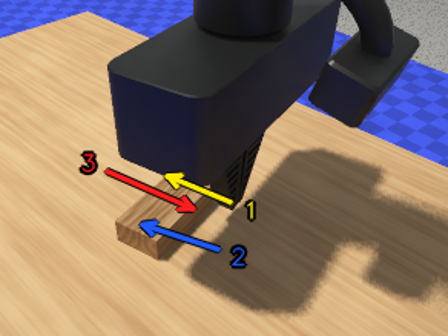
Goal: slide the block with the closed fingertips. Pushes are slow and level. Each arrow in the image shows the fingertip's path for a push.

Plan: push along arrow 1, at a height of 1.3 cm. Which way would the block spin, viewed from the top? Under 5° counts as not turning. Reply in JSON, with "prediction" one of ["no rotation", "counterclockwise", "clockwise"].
{"prediction": "counterclockwise"}
